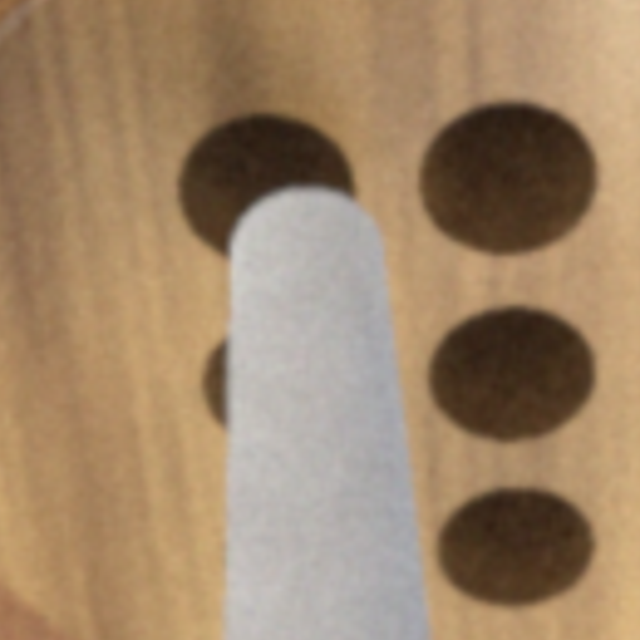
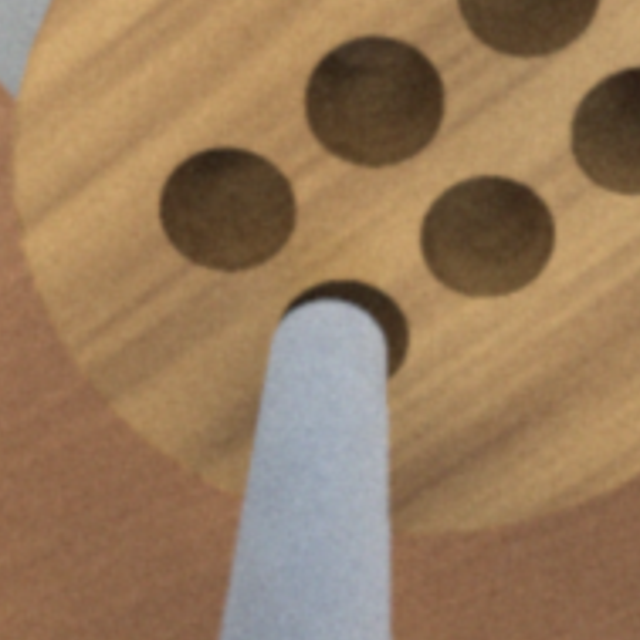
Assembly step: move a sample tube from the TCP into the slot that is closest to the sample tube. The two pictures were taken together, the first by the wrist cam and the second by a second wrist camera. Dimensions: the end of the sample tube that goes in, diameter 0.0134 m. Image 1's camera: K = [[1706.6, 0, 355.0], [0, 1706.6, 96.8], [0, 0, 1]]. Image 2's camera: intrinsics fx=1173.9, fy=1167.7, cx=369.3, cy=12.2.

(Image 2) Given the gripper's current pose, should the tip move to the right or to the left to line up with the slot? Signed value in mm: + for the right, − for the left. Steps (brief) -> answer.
Tip at (328, 349), slot at (343, 338)
Gap along the axis ≈ 8.2 mm
Pushed straight in, it lands at (330, 312)
Its miss has a component of 13.7 px to the left
Scale that way ≈ 8.08 px/mm
Offset = 13.7 / 8.08 = 1.7 mm
Answer: 1.7

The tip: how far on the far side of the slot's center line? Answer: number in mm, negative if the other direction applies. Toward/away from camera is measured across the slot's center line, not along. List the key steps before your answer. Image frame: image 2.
Image 2: tip at (328, 349), slot at (343, 338)
Image 1: tip at (306, 247), slot at (266, 192)
Let g be the gap along the axis, d the offset away from image 2's camera, and s the offset to the right in image 2
s ≈ -1.7 mm
In image 2 it looks 1.2 mm out along the axis: 0.52 g + 0.85 d + 0.01 s = 1.2
In image 1 it looks 4.5 mm out along the axis: 0.52 g - 0.43 d + 0.74 s = 4.5
Solving: g = 8.1 mm, d = -3.5 mm
Answer: -3.5

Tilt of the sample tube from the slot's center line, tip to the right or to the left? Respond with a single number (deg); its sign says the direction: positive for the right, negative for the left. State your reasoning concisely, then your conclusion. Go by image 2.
Tip at (328, 349)
30 mm back along its center line: (315, 514)
If it were straight, that would be at (323, 528)
The difference has a component of 7.7 px to the left
At about 10.87 px/mm, that's 7.7 / 10.87 = 0.7 mm
Its rear end leans asin(0.7 / 30) = 1° that way, so its tip points to the right
Answer: 1

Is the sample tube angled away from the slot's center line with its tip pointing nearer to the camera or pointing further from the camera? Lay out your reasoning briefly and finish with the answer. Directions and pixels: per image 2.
Tip at (328, 349)
30 mm back along its center line: (315, 514)
If it were straight, that would be at (323, 528)
The difference has a component of 13.5 px nearer to the camera
At about 9.09 px/mm, that's 13.5 / 9.09 = 1.5 mm
Its rear end leans asin(1.5 / 30) = 3° that way, so its tip points further from the camera
Answer: further

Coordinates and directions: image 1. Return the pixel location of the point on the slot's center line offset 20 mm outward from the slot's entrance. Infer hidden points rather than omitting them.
(255, 317)

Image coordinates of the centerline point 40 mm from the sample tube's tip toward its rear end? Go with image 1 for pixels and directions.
(324, 571)

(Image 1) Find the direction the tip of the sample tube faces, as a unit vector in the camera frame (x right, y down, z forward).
[-0.05, -0.47, 0.88]

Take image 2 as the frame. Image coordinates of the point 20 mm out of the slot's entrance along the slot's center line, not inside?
(342, 439)

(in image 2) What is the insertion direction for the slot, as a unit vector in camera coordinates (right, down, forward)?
[-0.02, -0.28, 0.96]

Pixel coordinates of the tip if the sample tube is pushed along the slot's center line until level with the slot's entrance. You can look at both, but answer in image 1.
(309, 199)
